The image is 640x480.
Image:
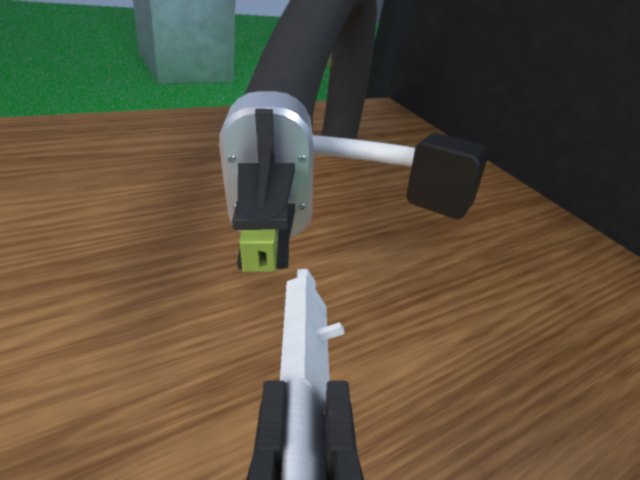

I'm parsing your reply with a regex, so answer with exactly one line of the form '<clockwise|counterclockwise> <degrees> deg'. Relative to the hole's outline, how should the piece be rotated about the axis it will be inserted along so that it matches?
clockwise 26.2 deg

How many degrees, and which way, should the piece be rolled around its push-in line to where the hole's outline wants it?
26.2° clockwise.

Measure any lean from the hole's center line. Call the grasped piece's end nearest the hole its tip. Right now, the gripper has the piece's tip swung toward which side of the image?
Right

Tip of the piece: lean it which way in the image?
Left

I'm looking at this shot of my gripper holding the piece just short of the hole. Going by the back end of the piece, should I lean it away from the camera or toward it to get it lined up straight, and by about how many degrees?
Toward the camera, 1.5°

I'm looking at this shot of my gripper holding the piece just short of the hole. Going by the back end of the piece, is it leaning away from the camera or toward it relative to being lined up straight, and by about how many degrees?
Away from the camera, 1.5°

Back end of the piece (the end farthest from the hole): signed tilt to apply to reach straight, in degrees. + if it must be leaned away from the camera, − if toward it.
-1.5°

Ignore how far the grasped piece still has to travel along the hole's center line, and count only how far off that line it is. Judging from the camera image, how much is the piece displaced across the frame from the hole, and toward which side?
19.7 mm toward the right

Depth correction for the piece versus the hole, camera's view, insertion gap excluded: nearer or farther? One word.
farther

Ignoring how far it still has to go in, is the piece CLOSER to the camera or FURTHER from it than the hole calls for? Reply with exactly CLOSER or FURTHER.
CLOSER

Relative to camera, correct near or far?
Far
